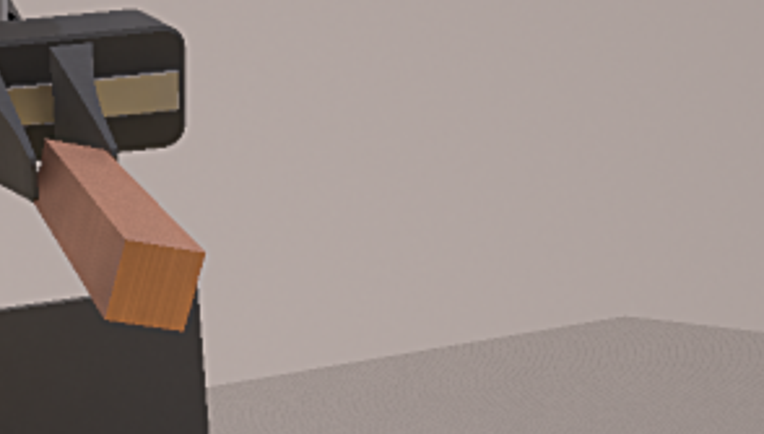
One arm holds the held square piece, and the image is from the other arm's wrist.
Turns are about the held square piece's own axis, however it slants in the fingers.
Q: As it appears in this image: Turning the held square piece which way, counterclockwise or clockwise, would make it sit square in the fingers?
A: Counterclockwise
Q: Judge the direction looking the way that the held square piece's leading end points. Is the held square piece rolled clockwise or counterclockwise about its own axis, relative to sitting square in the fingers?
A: Counterclockwise
